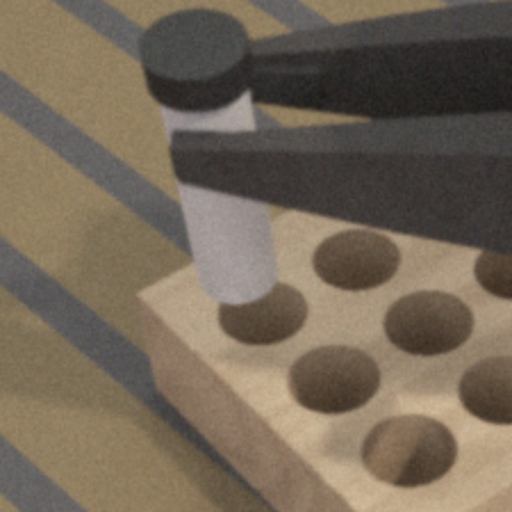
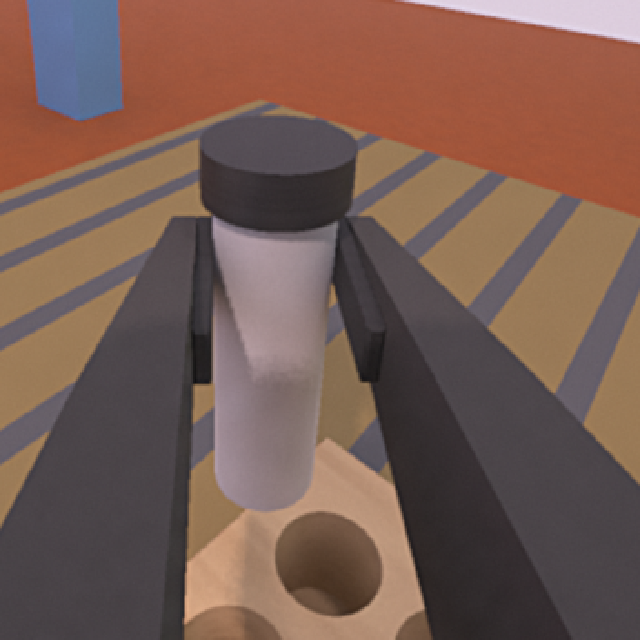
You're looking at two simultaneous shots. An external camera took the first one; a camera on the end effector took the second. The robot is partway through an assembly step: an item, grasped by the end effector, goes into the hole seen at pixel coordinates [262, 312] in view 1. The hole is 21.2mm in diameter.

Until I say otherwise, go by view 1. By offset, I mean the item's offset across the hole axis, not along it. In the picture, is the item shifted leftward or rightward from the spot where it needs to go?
It's shifted leftward.
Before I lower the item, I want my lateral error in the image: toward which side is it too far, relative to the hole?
The left.
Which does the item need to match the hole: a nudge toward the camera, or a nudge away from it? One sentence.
It needs a nudge away from the camera.
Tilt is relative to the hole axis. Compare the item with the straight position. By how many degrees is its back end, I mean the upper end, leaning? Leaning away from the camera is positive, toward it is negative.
-2°
